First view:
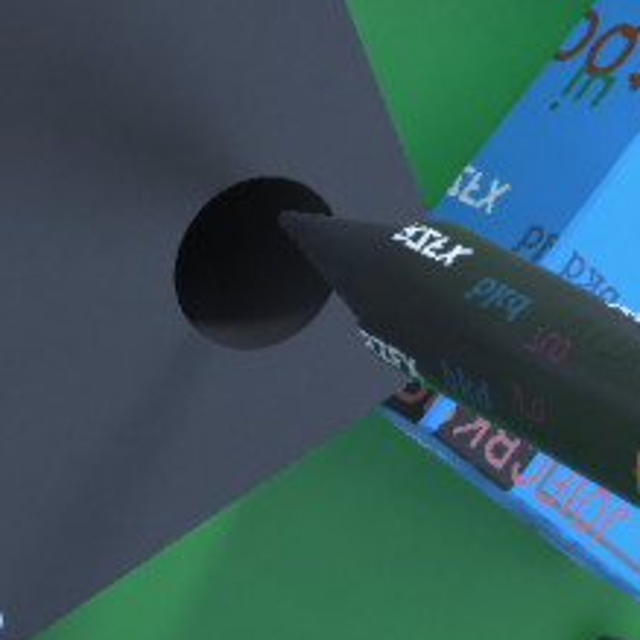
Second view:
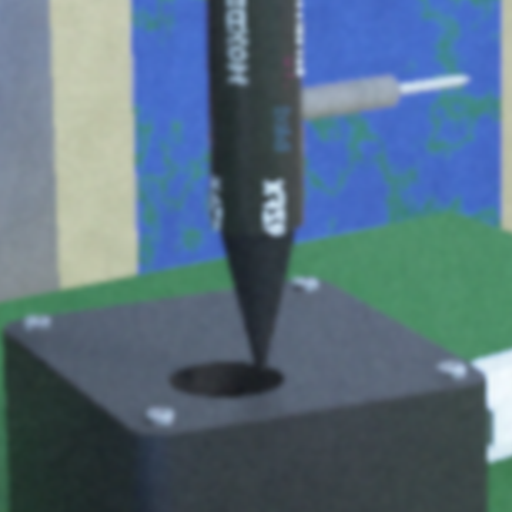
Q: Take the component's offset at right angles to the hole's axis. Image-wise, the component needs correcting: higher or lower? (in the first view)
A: Lower

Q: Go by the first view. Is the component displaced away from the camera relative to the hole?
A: No

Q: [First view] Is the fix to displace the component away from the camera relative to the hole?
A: Yes
